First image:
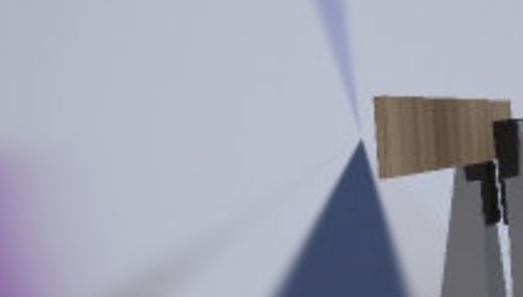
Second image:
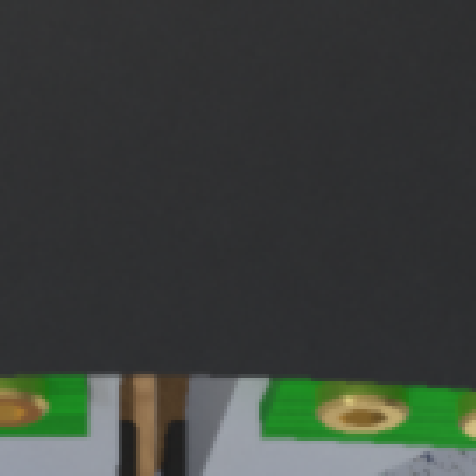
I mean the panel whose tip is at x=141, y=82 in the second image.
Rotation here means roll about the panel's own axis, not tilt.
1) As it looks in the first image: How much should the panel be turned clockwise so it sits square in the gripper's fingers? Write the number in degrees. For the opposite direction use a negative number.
-3.0
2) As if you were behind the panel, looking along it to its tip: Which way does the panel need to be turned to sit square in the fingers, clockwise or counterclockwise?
clockwise
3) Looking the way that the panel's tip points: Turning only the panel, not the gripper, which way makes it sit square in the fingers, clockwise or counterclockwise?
clockwise
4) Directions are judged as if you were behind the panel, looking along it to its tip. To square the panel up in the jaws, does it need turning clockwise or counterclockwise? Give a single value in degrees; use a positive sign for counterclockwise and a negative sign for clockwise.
-3.0
